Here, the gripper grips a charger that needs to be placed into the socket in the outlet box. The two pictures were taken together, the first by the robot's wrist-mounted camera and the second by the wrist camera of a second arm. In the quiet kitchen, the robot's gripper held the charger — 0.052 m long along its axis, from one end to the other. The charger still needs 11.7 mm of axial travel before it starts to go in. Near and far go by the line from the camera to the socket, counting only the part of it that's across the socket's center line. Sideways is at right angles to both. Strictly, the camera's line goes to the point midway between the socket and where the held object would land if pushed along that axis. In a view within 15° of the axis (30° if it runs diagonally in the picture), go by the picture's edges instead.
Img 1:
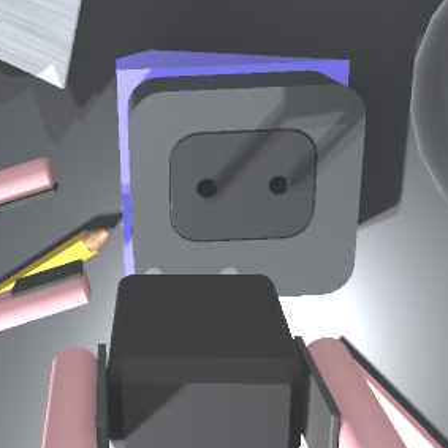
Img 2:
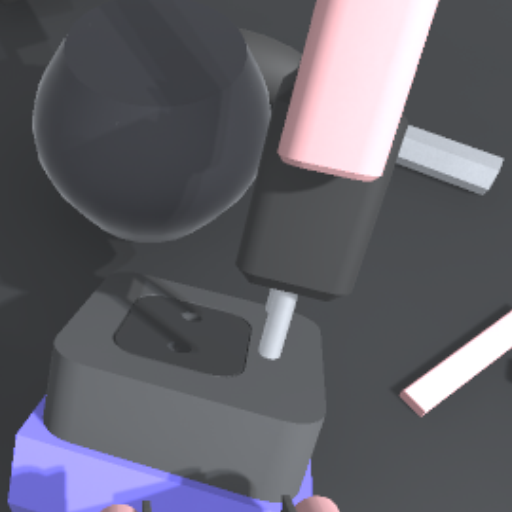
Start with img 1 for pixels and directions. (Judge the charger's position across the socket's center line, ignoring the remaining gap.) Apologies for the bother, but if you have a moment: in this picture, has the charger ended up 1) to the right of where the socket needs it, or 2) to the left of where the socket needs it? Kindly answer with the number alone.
2
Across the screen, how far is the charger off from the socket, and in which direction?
20.7 mm to the left
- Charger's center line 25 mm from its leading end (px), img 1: x=196, y=330
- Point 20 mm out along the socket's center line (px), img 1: x=260, y=217
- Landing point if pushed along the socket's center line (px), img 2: x=257, y=380
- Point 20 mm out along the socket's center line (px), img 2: x=203, y=255
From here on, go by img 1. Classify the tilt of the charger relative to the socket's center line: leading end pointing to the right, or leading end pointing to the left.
Right
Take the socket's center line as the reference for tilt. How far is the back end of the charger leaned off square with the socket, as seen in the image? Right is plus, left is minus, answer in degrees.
-4°
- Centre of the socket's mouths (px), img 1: x=243, y=186
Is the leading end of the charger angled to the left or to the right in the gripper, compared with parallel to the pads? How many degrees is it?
Right, 5 degrees
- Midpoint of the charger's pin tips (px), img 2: x=271, y=333
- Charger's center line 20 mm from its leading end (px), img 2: x=296, y=247
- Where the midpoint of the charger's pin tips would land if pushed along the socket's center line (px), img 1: x=185, y=253
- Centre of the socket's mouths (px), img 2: x=186, y=331
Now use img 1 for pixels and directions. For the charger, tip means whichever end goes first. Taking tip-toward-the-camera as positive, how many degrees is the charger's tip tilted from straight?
-2 degrees
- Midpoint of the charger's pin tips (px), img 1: x=191, y=274
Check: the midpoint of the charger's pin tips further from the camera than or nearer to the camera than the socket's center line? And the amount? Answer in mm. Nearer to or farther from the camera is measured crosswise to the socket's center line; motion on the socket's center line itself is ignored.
Further, 12.4 mm
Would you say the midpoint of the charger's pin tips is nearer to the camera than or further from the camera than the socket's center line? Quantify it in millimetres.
Further, 12.4 mm
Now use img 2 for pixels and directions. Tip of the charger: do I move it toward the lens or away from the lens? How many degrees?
Toward the lens, 5°
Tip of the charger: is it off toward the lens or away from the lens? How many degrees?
Away from the lens, 5°
